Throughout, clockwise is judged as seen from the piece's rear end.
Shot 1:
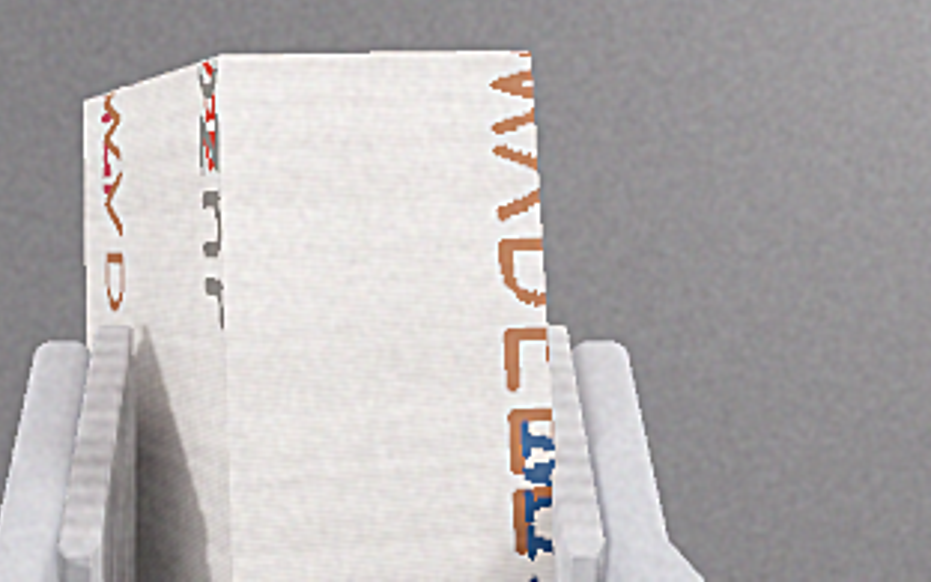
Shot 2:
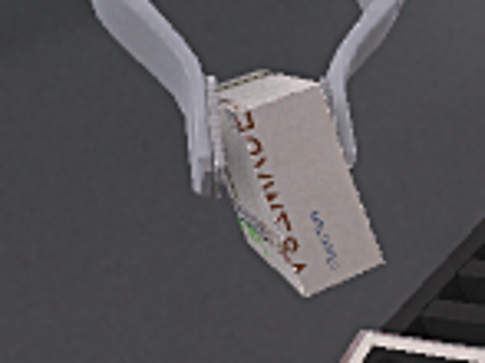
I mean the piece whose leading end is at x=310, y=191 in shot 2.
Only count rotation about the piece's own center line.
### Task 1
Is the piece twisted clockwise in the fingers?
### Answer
yes
